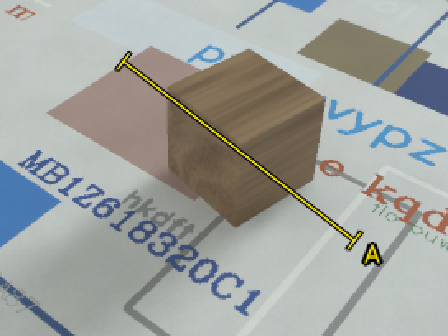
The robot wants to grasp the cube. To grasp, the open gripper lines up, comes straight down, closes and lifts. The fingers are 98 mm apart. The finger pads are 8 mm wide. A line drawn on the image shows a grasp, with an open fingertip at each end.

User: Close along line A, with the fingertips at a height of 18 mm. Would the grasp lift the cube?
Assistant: Yes
